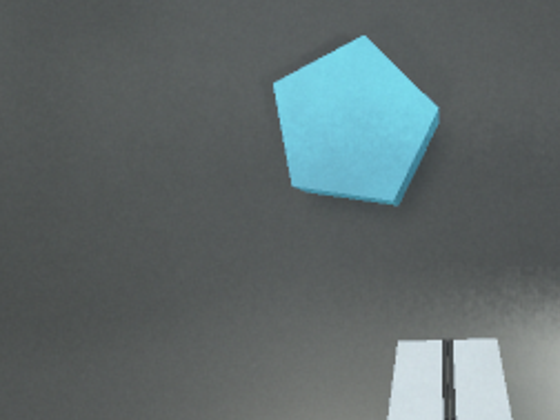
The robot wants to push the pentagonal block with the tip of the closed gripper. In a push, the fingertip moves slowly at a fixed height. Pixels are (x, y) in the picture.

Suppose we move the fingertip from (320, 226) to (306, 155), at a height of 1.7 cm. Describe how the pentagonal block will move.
It slides, and turns clockwise by about 15° (seen from above).
